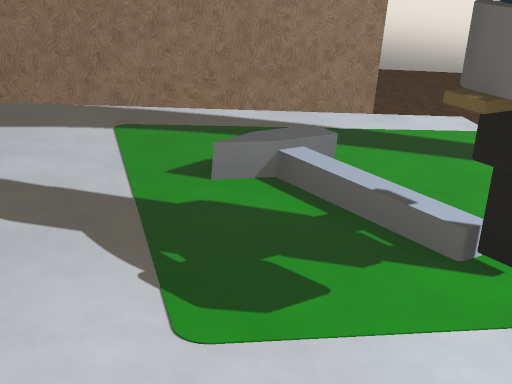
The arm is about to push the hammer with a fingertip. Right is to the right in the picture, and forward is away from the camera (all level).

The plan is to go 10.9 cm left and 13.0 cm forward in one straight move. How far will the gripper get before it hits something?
About 0.6 cm
